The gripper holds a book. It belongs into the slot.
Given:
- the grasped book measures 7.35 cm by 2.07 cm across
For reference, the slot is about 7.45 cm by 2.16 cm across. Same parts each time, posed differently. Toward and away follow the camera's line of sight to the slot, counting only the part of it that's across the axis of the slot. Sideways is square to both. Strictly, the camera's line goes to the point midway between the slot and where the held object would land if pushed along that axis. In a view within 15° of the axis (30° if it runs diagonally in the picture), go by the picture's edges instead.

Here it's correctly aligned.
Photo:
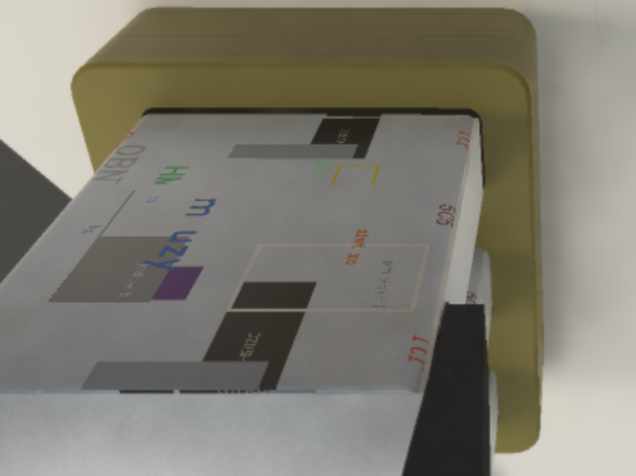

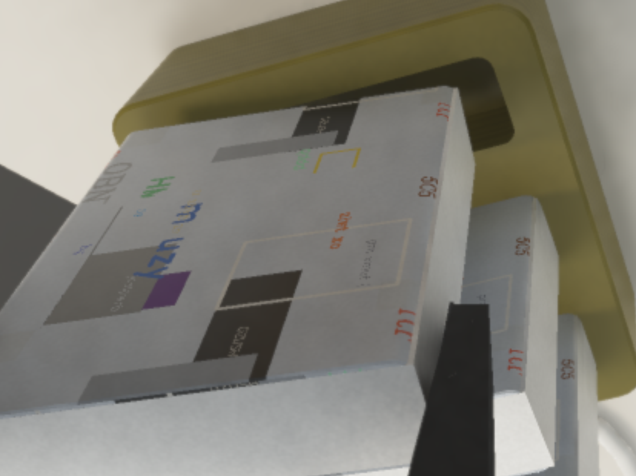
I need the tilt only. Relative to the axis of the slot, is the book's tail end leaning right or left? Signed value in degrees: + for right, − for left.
2
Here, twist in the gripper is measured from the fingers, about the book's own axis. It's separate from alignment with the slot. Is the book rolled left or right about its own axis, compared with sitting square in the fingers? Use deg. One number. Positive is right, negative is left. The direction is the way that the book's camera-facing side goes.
-8
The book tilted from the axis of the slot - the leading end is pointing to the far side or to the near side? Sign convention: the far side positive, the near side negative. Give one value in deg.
0
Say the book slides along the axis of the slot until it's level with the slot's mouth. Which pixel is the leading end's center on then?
(309, 135)

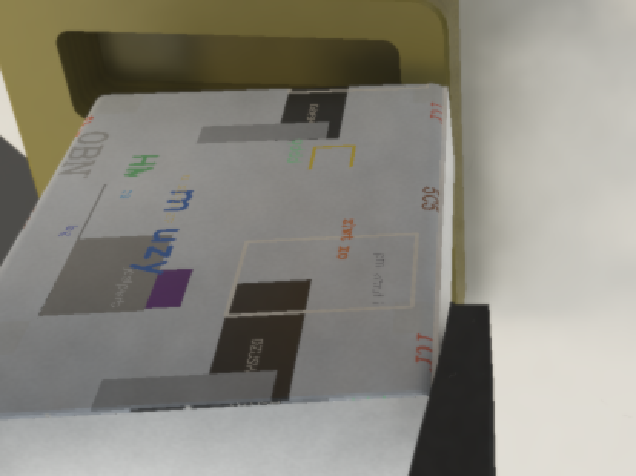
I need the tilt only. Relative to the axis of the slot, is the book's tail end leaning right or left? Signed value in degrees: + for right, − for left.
4
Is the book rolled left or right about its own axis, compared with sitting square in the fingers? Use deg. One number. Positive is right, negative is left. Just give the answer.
0
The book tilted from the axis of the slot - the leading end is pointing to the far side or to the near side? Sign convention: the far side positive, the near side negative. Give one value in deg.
-1
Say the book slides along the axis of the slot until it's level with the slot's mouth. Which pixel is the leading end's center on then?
(293, 101)
